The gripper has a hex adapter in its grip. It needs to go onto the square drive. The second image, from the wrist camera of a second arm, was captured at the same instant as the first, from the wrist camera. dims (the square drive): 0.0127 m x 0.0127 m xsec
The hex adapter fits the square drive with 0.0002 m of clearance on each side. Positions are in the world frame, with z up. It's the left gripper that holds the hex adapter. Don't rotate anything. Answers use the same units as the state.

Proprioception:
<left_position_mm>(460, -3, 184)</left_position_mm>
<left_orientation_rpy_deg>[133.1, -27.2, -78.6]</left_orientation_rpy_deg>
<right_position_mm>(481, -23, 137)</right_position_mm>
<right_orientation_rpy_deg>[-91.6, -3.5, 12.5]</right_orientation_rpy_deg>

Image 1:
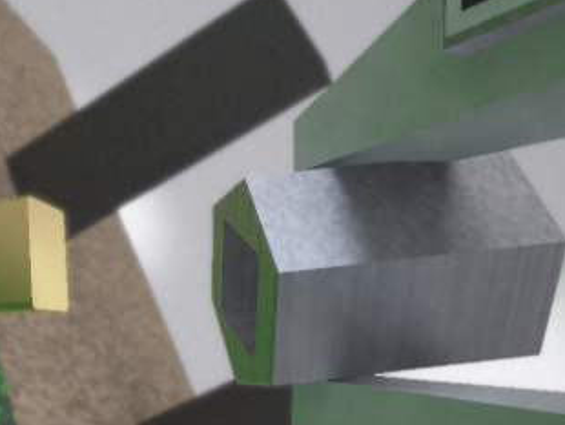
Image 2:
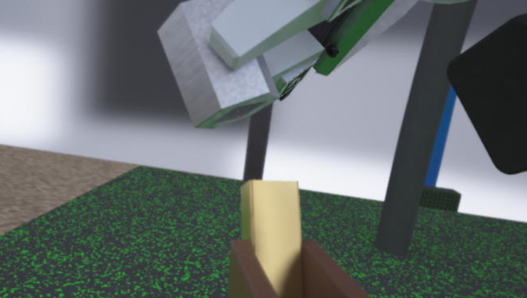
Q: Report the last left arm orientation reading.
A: [133.1, -27.2, -78.6]
